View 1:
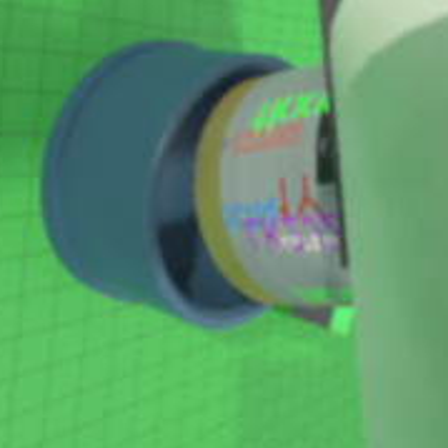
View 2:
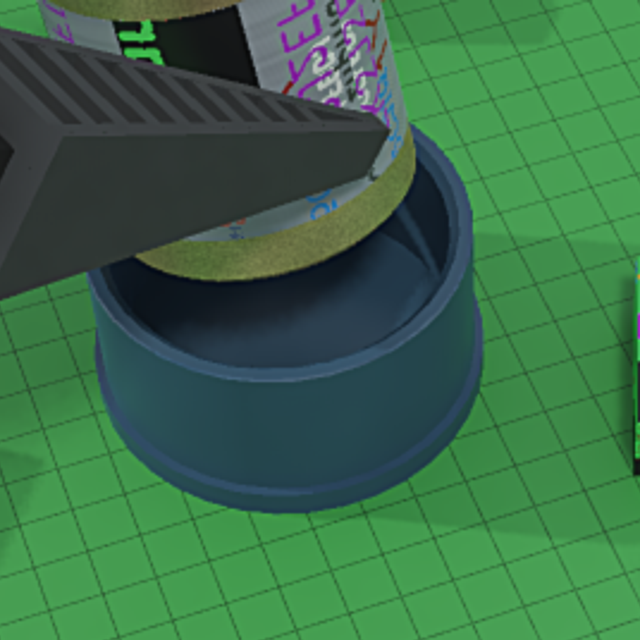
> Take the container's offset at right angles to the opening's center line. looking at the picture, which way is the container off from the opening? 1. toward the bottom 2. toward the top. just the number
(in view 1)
2

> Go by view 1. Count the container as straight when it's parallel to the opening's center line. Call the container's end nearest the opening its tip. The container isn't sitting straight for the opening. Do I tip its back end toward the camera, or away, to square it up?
Away

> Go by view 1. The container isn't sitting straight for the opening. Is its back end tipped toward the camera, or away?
Toward

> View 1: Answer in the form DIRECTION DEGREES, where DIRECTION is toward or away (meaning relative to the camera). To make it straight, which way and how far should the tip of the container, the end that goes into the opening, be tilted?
toward 8

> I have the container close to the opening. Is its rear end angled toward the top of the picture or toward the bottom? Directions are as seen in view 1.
Top

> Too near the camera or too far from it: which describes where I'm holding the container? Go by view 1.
Too near the camera.

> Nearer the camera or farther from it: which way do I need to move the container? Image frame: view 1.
Farther from it.

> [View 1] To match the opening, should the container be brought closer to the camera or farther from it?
Farther
